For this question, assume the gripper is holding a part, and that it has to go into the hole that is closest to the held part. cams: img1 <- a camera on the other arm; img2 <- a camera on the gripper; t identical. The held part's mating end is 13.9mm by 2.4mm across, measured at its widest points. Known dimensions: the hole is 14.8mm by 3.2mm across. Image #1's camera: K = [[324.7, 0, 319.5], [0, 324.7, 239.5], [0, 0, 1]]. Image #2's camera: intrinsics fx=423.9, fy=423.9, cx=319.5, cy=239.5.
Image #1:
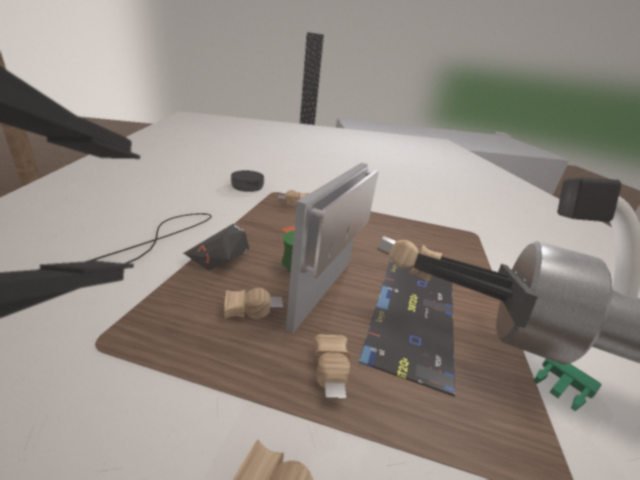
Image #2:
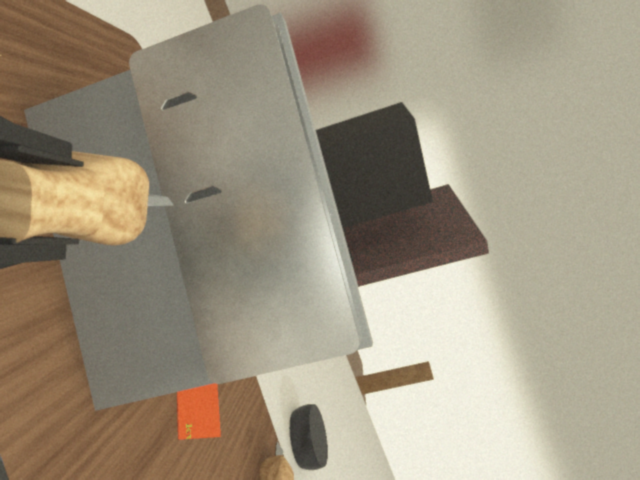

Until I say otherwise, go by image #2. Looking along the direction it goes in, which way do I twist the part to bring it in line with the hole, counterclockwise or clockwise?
Twist it 24.6° counterclockwise.
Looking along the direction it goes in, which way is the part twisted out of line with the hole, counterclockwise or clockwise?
It's twisted 24.6° clockwise out of line.
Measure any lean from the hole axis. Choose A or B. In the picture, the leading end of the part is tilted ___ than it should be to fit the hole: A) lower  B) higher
B
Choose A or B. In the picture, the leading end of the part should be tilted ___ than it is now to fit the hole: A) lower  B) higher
A
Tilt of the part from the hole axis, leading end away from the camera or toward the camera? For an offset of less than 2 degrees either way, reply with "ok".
toward
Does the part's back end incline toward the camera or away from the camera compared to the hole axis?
away
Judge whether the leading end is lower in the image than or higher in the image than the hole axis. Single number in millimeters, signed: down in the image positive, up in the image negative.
5.0
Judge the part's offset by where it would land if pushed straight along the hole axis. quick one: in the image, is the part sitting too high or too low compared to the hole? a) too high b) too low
b
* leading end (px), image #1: [379, 242]
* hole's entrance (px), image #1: [347, 232]
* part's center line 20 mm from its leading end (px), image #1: [400, 252]
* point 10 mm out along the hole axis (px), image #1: [357, 235]
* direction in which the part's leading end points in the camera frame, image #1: [-0.88, -0.42, 0.21]
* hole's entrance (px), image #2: [202, 193]
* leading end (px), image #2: [155, 198]
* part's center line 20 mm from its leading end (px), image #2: [104, 198]
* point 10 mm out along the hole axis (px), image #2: [189, 190]
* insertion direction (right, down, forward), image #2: [0.17, 0.01, 0.98]
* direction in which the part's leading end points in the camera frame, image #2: [0.32, -0.08, 0.95]
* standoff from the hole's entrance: 30.1 mm
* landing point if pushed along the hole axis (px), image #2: [200, 206]
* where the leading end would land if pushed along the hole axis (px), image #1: [348, 232]
